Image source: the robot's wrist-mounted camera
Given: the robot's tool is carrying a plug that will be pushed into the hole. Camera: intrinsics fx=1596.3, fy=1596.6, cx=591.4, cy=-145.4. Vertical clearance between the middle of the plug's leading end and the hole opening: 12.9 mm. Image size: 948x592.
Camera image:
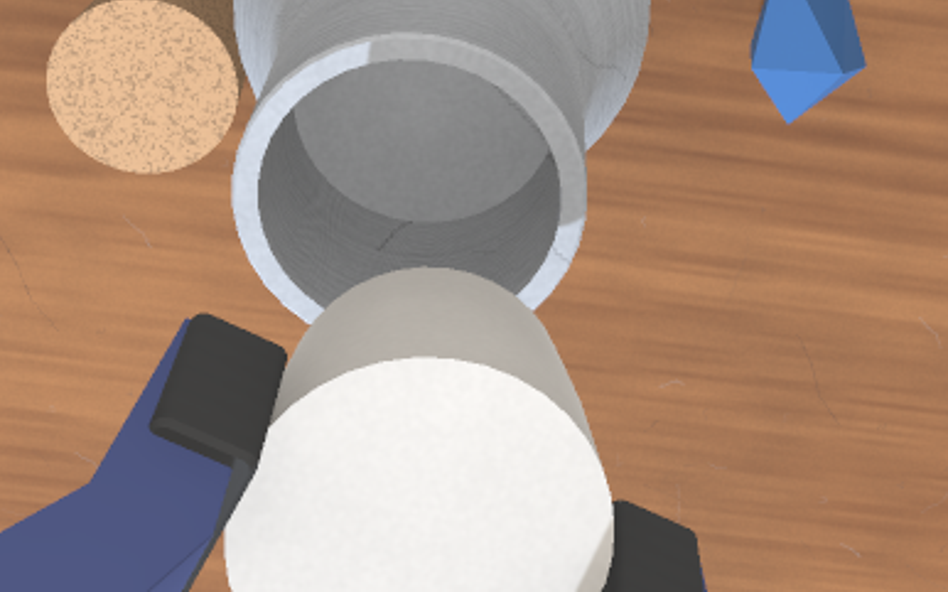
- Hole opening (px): (409, 200)
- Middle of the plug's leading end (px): (425, 398)
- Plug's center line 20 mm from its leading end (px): (422, 516)
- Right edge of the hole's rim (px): (559, 219)
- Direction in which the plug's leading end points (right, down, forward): [-0.09, -0.15, 0.98]
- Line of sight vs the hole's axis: 28 degrees
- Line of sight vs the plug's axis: 28 degrees
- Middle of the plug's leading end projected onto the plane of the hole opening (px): (434, 324)
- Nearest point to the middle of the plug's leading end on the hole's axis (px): (398, 266)
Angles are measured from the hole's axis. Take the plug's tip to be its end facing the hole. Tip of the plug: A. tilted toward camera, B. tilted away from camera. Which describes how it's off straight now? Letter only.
B
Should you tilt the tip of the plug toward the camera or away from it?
toward
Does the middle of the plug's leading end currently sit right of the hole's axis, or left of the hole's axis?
Right
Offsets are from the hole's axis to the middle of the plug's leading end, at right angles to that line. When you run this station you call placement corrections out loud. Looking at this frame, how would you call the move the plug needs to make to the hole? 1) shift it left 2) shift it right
1
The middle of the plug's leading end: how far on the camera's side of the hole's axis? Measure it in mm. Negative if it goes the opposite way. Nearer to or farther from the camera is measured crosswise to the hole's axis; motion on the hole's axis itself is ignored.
-13.7
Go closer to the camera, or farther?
Closer.
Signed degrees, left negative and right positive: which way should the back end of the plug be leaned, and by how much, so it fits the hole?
-2°
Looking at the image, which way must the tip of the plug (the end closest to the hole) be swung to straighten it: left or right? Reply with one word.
right
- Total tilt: 8 degrees
